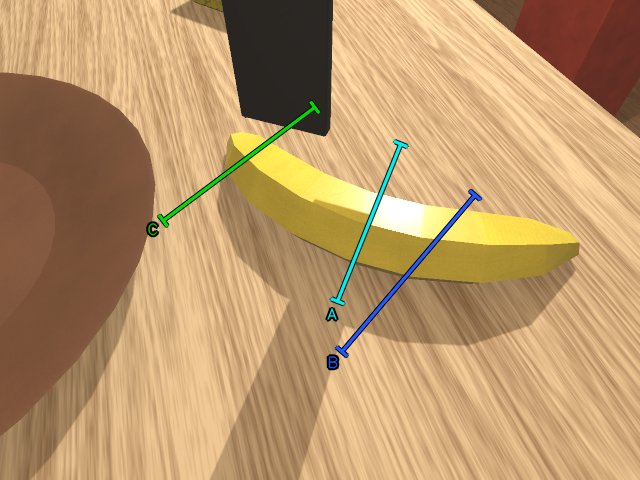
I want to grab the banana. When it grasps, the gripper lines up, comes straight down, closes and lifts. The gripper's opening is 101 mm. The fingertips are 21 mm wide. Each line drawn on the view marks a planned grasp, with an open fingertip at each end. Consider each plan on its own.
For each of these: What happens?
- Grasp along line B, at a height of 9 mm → It's held firmly, and lifts cleanly.
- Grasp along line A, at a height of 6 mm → It's held firmly, and lifts cleanly.
